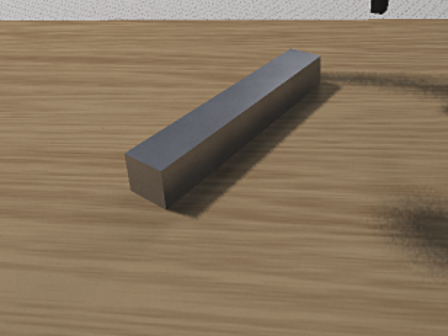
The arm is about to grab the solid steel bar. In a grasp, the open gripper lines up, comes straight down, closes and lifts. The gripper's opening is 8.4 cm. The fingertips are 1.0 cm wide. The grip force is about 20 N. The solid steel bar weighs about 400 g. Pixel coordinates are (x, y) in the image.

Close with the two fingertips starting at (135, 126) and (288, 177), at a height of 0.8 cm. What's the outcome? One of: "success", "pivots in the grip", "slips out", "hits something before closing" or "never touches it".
success
